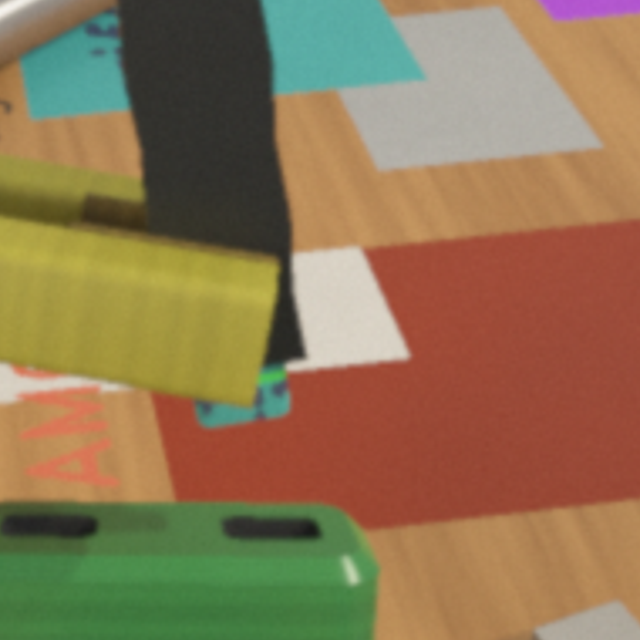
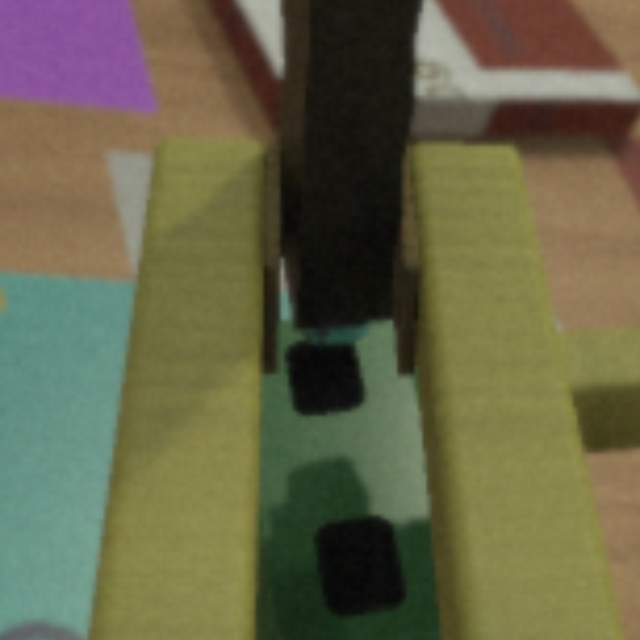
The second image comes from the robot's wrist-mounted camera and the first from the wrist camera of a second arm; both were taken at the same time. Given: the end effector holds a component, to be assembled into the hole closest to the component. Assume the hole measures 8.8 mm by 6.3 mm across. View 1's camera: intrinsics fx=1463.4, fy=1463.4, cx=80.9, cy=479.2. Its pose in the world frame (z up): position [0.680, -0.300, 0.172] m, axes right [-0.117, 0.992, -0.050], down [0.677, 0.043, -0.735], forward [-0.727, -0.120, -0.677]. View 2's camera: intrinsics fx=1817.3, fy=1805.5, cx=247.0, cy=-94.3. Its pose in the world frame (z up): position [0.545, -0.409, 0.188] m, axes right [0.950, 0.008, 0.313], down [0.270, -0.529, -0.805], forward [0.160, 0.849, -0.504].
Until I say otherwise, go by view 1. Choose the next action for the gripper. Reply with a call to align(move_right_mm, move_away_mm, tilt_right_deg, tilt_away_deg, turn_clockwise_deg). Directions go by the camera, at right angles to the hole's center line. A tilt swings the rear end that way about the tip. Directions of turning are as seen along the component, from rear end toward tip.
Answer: align(2.9, 1.3, 9, 7, 1)

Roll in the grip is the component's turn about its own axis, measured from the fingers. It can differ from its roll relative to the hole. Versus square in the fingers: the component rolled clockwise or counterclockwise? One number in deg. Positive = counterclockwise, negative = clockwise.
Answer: 8.5
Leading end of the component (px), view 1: (242, 410)
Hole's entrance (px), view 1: (271, 528)
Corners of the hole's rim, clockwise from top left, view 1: (219, 515), (315, 516), (325, 540), (224, 539)
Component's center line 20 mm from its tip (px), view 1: (211, 182)
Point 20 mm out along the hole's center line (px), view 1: (281, 306)
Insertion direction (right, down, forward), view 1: [0.00, 0.95, 0.31]
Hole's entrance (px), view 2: (324, 375)
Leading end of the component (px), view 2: (329, 304)
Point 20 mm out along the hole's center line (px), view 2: (301, 198)
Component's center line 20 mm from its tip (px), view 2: (339, 139)
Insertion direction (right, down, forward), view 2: [0.11, 0.84, 0.52]
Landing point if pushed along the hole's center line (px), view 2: (341, 399)
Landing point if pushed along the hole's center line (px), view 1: (237, 531)
